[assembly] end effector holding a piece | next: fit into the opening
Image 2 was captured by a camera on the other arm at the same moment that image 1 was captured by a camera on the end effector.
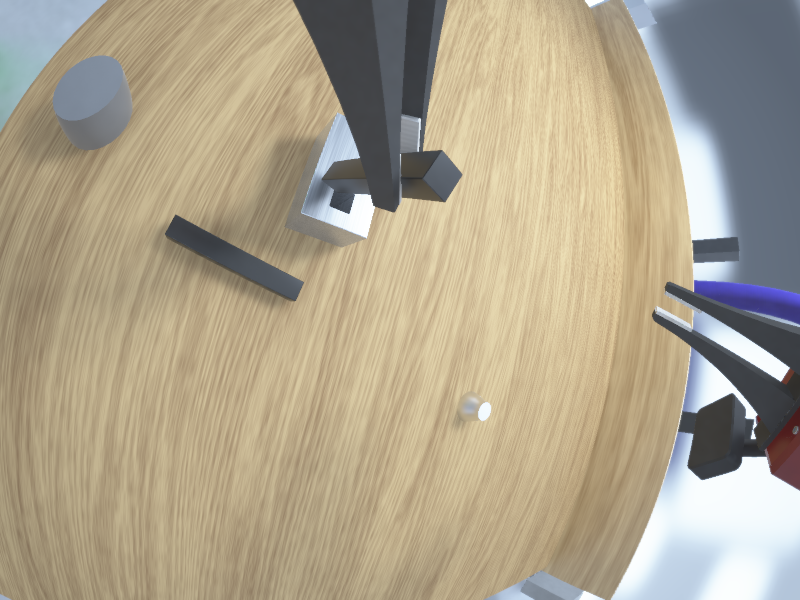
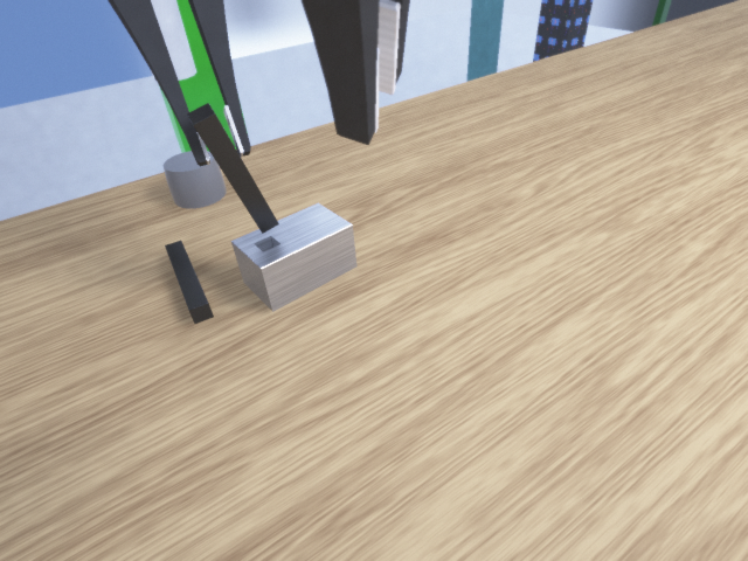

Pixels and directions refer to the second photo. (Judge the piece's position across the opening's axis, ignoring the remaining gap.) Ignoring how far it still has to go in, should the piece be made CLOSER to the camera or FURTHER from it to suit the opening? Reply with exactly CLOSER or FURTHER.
CLOSER

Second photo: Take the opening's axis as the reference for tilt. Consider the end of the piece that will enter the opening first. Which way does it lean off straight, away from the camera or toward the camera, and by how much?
Away from the camera, 13°

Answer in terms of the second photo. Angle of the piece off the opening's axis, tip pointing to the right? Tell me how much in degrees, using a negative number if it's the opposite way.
13

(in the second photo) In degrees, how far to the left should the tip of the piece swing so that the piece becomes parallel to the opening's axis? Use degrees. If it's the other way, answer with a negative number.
13

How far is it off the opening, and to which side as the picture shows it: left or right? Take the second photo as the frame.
3.2 mm to the right

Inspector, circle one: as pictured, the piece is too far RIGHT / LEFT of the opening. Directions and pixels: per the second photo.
Right

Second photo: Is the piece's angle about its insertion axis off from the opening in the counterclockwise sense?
No.
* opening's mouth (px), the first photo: (342, 200)
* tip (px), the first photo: (336, 177)
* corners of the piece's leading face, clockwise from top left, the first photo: (334, 161), (350, 175), (338, 193), (320, 179)
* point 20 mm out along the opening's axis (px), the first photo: (359, 188)
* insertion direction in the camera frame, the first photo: [-0.56, 0.01, 0.83]
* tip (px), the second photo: (267, 223)
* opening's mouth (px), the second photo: (267, 243)
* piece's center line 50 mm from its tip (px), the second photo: (230, 162)
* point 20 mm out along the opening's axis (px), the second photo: (260, 215)
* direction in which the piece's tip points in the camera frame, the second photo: [0.22, 0.55, 0.81]
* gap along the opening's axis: 7.2 mm
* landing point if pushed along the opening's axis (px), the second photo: (270, 233)
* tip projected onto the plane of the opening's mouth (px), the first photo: (330, 181)

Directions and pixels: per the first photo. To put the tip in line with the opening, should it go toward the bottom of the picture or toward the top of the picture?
down

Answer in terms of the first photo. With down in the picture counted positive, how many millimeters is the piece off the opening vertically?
-9.3 mm

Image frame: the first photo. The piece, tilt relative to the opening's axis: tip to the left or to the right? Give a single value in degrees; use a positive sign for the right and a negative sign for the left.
-2
